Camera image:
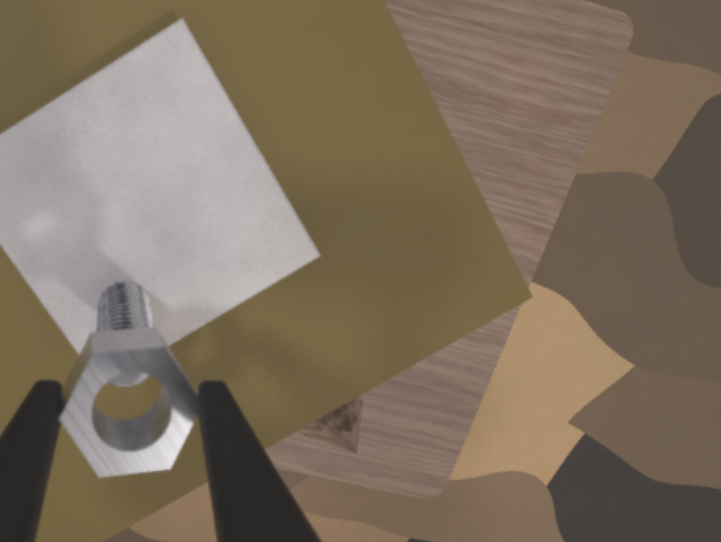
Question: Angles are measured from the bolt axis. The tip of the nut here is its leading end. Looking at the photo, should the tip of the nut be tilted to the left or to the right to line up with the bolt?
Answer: To the right.
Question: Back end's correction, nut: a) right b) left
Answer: b
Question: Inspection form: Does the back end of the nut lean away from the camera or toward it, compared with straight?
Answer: The back end leans 9° toward the camera.
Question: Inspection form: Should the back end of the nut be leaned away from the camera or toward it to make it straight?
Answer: The back end should be leaned 9° away from the camera.
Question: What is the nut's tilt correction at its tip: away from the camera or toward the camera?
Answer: The tip needs 9° toward the camera.
